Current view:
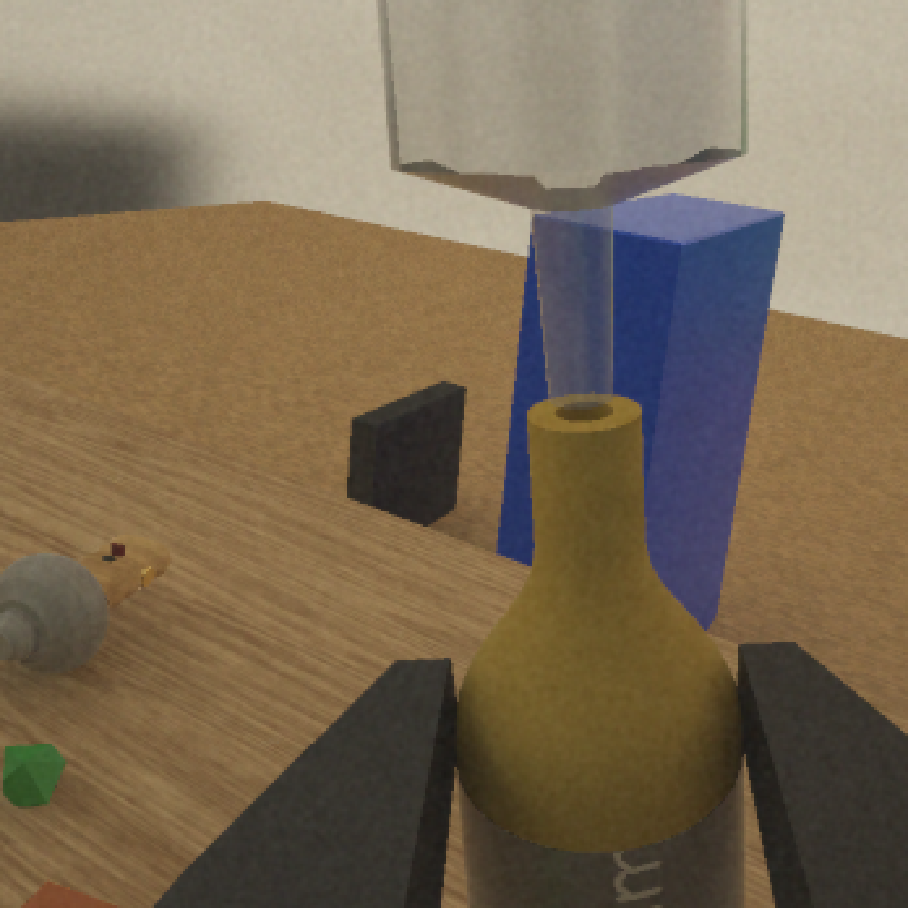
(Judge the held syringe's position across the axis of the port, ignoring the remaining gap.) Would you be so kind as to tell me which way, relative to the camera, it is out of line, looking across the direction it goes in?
Toward the camera

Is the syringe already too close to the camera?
Yes

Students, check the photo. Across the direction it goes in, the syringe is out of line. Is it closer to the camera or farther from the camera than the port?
Closer
